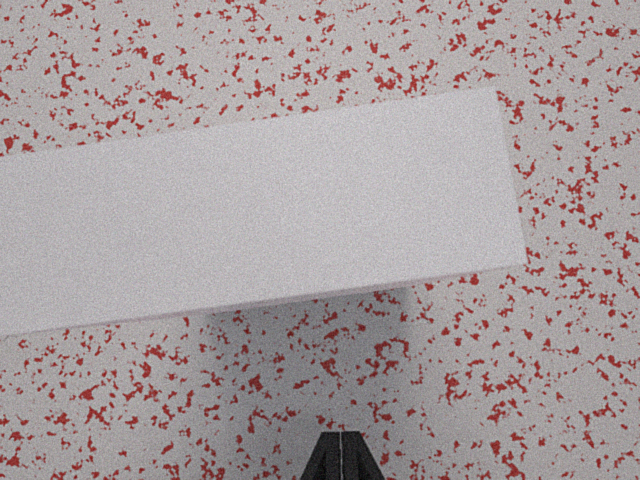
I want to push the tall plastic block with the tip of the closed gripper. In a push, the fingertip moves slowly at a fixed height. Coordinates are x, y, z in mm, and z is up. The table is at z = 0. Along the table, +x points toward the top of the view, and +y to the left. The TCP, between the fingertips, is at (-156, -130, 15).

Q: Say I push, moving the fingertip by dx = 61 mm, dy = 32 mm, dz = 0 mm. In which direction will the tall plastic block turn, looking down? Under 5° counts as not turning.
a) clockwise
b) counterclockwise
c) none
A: a

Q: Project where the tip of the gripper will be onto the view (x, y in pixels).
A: (238, 243)

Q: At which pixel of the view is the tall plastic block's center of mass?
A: (286, 250)

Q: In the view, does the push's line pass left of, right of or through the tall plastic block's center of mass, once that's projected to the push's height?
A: Left of it
